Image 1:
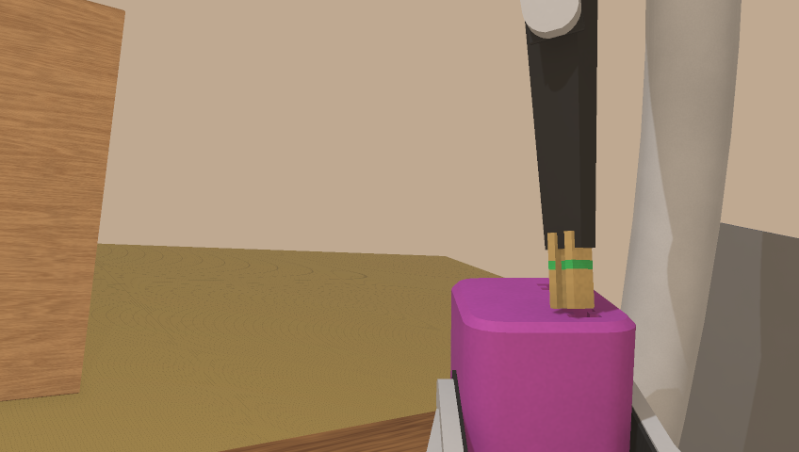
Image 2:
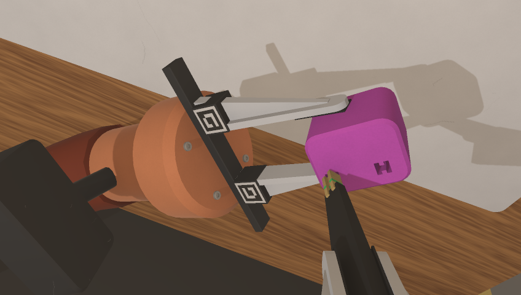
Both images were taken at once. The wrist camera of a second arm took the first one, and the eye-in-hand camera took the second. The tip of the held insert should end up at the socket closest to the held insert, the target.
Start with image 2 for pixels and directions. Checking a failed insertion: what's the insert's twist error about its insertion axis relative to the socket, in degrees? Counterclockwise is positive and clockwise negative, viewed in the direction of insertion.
35°

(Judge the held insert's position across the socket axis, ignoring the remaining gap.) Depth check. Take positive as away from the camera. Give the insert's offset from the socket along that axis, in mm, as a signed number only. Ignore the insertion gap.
-1.4

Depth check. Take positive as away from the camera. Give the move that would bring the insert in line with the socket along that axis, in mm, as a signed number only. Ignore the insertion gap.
+1.4

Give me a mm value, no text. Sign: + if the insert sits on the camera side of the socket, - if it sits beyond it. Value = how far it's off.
1.4

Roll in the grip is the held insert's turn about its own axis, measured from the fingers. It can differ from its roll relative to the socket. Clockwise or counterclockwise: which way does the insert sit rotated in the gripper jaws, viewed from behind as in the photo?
Clockwise

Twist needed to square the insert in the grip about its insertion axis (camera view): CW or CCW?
CCW

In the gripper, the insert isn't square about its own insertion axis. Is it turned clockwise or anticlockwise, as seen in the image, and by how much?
clockwise, 30°

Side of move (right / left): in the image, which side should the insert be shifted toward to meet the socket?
Right

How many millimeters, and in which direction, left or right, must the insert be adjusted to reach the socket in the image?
1.3 mm, right

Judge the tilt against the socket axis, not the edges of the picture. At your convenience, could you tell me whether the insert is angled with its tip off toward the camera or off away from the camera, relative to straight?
Away

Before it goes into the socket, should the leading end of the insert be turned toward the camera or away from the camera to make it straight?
toward

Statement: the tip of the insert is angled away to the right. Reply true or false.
false

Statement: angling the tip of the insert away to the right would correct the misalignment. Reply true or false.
true
